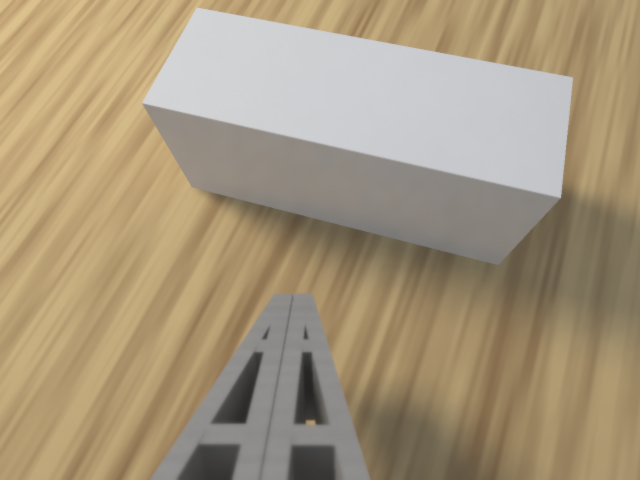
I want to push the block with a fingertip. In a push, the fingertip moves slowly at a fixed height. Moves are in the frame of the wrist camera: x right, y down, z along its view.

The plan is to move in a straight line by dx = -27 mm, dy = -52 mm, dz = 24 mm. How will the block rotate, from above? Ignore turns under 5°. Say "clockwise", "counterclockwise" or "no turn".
clockwise
